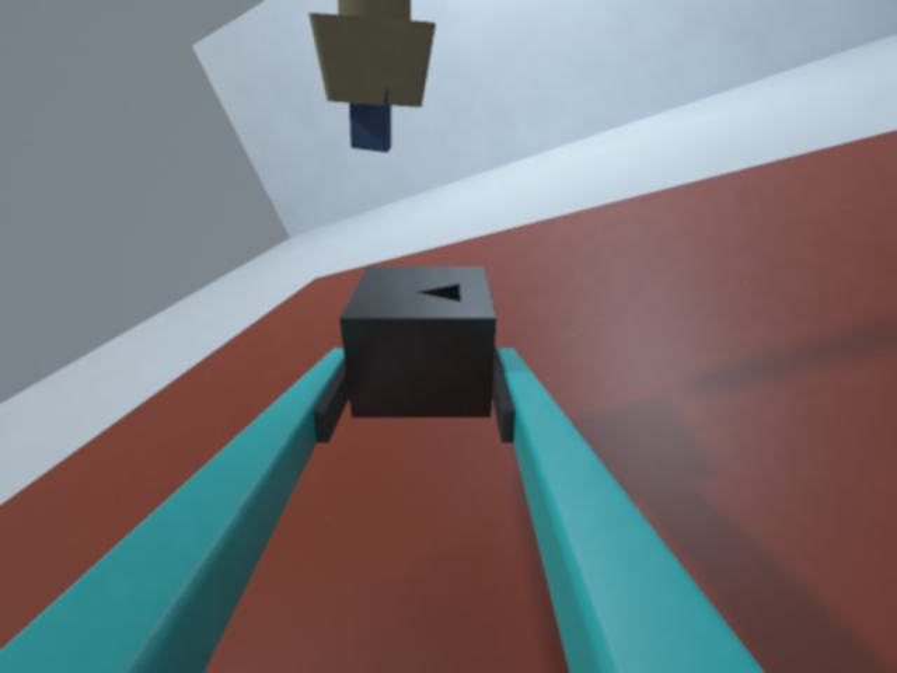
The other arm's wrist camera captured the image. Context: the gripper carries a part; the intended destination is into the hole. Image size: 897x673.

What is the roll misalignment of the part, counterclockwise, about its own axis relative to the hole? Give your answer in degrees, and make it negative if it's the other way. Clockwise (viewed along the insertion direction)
2
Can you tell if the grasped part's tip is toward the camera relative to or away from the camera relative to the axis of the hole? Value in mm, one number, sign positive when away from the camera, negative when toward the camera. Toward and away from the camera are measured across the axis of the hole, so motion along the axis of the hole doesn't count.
19.3
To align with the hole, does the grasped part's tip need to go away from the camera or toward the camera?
Toward
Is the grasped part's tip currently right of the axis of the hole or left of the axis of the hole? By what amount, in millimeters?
14.0 mm left
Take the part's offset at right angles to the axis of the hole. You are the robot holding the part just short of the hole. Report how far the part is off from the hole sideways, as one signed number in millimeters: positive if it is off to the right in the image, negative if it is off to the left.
-14.0 mm
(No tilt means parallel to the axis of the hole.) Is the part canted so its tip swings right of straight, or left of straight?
Left
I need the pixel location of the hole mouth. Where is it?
(445, 292)
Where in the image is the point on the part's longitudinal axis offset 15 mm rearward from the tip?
(375, 73)
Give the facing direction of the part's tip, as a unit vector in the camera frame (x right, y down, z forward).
[-0.06, 0.88, 0.47]
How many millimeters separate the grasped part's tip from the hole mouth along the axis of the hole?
27.4 mm
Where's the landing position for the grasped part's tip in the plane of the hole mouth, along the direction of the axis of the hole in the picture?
(384, 266)
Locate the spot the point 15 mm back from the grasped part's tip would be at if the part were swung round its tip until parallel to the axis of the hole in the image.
(371, 73)
